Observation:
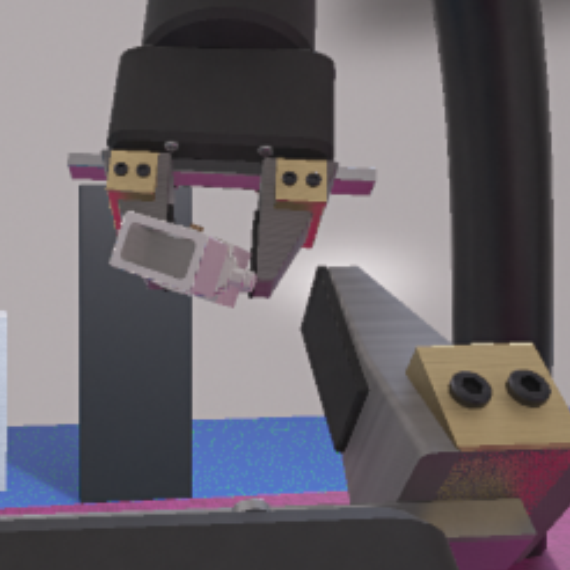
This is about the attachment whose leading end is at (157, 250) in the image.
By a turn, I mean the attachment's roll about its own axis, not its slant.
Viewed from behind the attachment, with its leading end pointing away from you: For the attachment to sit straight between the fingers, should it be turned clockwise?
Yes
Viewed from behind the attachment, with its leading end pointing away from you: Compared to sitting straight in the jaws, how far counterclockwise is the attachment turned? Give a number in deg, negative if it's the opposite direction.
15
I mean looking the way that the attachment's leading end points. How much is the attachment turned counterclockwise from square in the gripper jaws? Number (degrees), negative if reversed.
15
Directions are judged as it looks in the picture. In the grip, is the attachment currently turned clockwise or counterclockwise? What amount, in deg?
Clockwise, 15°
